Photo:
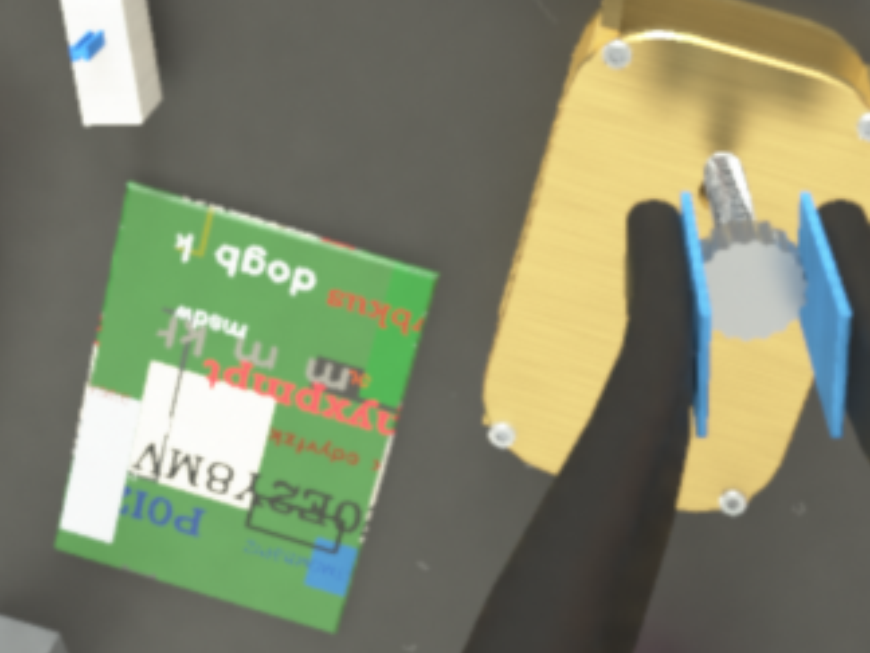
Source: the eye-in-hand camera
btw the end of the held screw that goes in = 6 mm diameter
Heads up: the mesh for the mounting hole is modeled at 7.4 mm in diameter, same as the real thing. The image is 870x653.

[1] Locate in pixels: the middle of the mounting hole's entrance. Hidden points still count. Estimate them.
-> x=722, y=194

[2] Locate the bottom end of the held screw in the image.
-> x=722, y=169

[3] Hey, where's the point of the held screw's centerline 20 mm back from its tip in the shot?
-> x=739, y=244

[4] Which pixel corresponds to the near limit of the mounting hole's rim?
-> x=721, y=172

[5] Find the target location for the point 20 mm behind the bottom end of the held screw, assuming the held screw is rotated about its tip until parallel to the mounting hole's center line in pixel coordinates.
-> x=725, y=244

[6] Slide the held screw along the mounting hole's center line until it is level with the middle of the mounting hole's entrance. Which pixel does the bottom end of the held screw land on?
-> x=722, y=154

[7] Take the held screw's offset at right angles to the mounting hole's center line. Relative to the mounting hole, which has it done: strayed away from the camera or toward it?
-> toward

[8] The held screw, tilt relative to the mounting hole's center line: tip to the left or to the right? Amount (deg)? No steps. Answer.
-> Left, 6 degrees

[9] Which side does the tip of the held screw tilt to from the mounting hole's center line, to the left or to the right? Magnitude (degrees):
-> Left, 6 degrees

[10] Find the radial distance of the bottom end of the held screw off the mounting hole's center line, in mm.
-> 6.6 mm

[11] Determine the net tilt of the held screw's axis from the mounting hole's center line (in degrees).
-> 6 degrees
